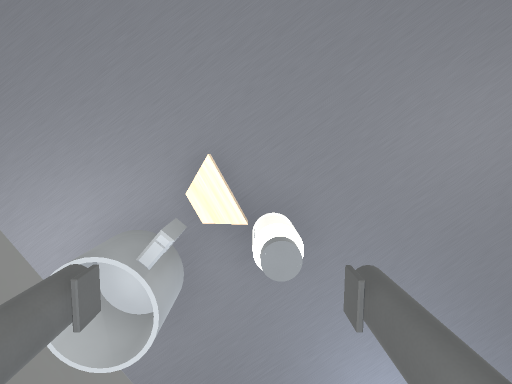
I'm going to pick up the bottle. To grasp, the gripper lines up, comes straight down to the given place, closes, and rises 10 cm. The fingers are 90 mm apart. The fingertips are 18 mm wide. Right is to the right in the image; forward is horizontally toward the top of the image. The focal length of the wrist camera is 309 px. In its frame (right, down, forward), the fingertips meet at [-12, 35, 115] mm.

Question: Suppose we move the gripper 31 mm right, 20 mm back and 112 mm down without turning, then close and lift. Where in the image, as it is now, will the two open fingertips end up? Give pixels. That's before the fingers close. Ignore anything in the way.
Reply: [217, 250] and [339, 251]

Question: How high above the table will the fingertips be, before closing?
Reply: 55 mm

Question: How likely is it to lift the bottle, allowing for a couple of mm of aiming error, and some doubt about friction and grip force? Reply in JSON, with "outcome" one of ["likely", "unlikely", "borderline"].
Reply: {"outcome": "likely"}
